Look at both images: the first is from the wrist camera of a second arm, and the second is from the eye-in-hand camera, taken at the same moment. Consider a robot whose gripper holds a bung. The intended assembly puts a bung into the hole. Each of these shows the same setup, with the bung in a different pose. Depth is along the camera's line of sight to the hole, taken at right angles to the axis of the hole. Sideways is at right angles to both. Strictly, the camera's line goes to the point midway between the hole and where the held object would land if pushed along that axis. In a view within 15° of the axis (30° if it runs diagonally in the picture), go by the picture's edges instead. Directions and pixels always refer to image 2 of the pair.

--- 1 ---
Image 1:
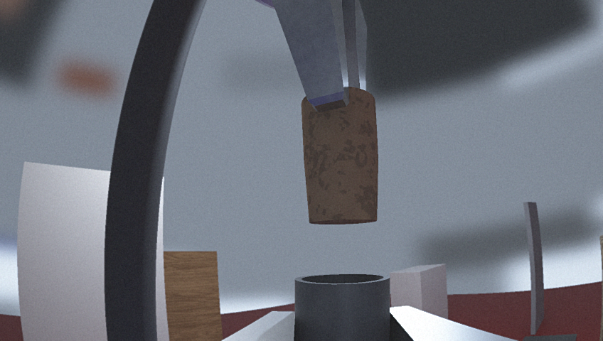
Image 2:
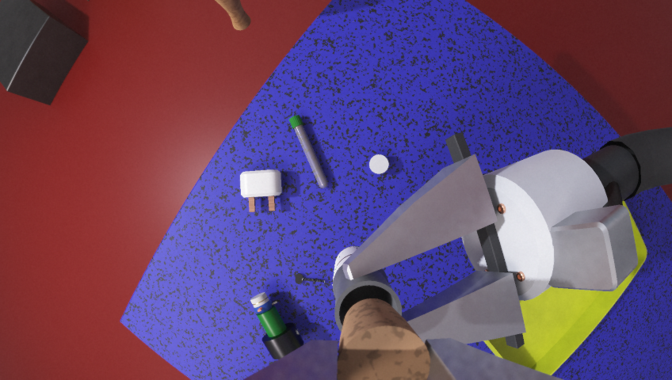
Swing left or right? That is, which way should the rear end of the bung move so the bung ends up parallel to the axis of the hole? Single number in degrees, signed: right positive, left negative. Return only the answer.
-0.2
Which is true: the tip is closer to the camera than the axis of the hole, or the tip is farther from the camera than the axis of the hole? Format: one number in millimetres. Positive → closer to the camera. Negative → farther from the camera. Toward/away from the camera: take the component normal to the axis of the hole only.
+0.4
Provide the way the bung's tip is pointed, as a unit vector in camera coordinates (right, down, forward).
[0.01, 0.08, 1.00]

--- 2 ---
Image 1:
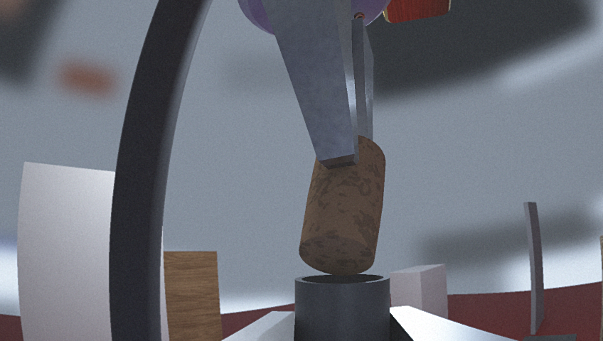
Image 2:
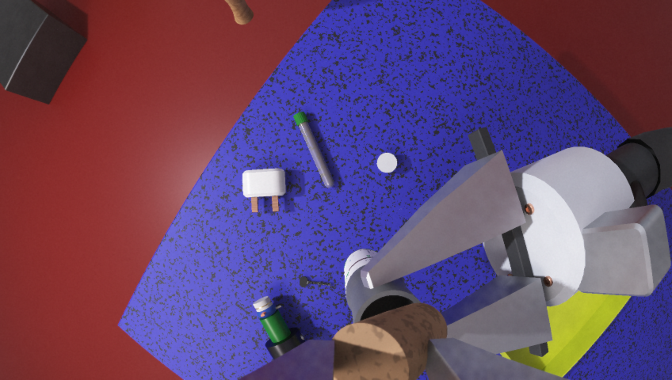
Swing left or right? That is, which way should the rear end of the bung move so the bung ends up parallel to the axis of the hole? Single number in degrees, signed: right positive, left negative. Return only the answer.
+28.3
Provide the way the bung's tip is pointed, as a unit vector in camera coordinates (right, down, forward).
[0.58, 0.10, 0.81]

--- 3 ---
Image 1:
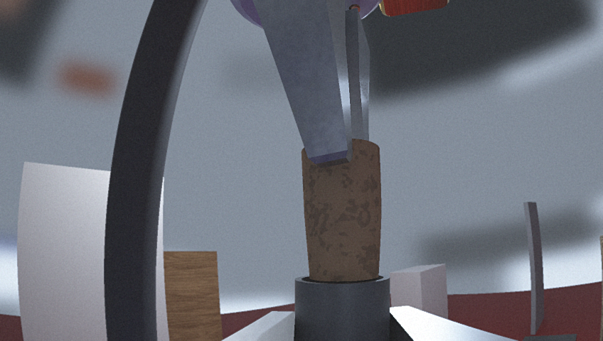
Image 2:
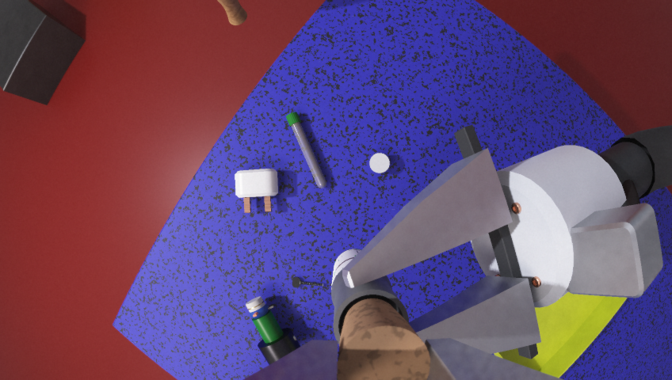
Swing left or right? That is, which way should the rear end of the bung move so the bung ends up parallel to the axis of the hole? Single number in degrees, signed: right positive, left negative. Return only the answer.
+0.3
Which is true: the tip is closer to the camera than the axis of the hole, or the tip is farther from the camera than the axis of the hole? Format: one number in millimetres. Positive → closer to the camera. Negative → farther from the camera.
+0.5
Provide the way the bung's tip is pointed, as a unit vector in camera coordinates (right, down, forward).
[0.01, 0.08, 1.00]

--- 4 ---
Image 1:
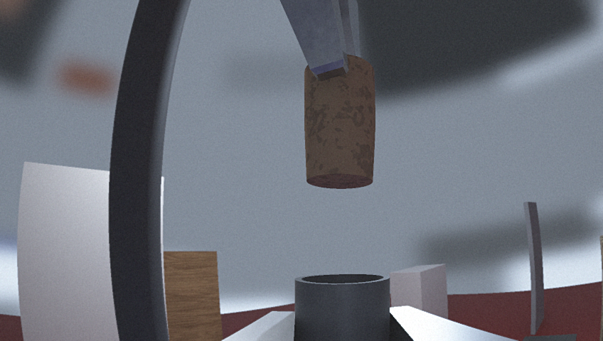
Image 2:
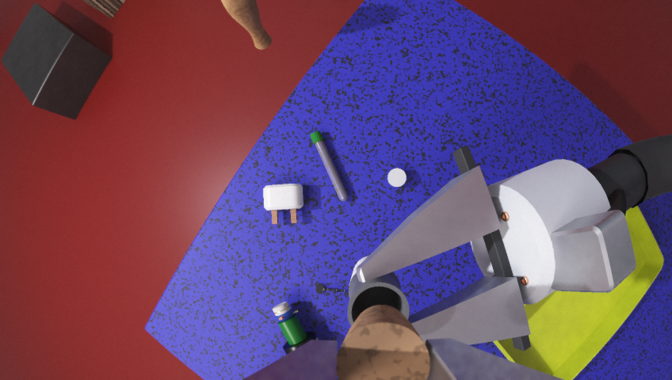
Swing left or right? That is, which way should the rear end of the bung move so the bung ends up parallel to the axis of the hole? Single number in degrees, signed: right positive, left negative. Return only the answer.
+1.8
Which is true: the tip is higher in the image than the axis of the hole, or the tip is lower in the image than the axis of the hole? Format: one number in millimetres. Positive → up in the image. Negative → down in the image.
-0.3
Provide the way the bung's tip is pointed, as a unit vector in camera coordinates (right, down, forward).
[0.12, 0.16, 0.98]
